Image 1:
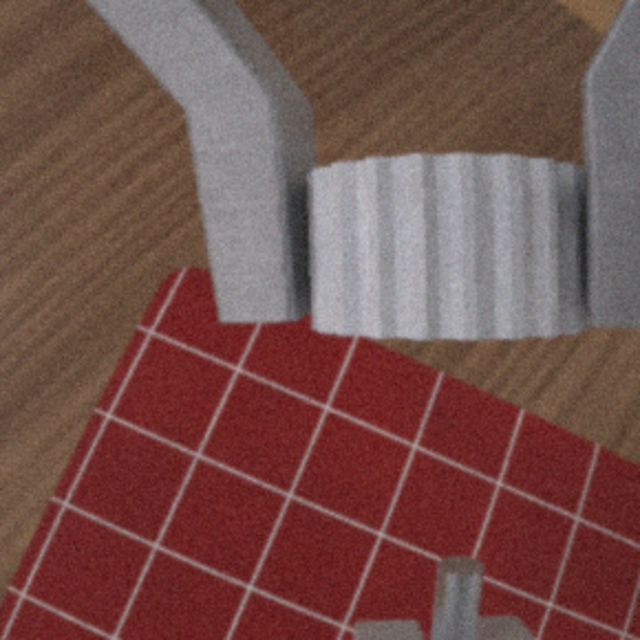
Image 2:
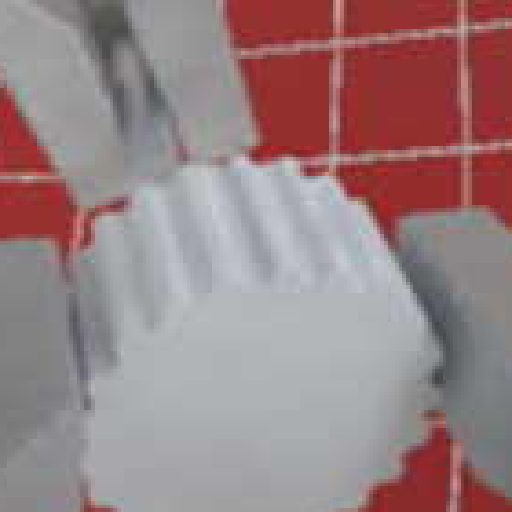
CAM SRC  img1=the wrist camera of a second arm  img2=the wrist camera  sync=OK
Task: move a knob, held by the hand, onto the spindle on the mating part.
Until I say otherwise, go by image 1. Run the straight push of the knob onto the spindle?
No. Swing the knob's rear end 2 degrees right, pivoting on its leading end. Move the knob 0.32 cm right and 0.39 cm farther from the camera. Then slide it straight on.
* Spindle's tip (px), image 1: (460, 565)
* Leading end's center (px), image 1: (449, 325)
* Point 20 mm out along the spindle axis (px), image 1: (472, 415)
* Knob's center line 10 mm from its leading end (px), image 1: (448, 238)
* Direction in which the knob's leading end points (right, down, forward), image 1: [0.04, 0.98, 0.21]
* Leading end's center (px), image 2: (222, 300)
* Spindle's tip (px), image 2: (157, 174)
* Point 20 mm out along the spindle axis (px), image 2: (177, 271)
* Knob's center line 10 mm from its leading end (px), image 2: (244, 367)
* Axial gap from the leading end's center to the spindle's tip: 3.12 cm
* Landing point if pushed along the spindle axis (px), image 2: (181, 141)
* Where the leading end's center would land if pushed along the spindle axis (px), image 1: (434, 576)
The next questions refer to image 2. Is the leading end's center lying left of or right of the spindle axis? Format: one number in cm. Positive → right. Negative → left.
0.36
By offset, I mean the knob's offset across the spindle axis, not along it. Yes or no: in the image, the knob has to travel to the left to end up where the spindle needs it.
Yes
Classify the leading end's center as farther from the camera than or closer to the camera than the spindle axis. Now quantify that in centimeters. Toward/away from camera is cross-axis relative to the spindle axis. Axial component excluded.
0.35 cm closer
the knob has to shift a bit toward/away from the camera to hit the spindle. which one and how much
away, 3.5 mm
